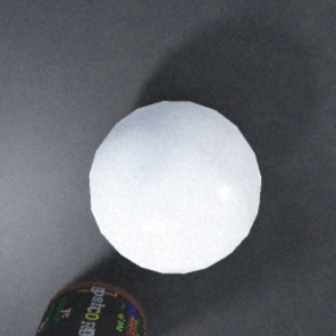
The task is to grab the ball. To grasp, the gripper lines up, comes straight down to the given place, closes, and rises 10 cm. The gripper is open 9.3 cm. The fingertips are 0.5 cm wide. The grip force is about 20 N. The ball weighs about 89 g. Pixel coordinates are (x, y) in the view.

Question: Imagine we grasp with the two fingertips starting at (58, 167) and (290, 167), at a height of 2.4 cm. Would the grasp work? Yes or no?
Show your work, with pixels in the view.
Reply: Way in: clear.
The fingers overlap it by 4.2 cm from their tips.
Width at the pads: 6.5 cm
Once gripped, the pads press on it head-on.
Weight: about 89 g
Center of mass: (175, 187), 0.5 cm horizontally from the middle of where it's gripped
The pads can hold that.
Answer: Yes
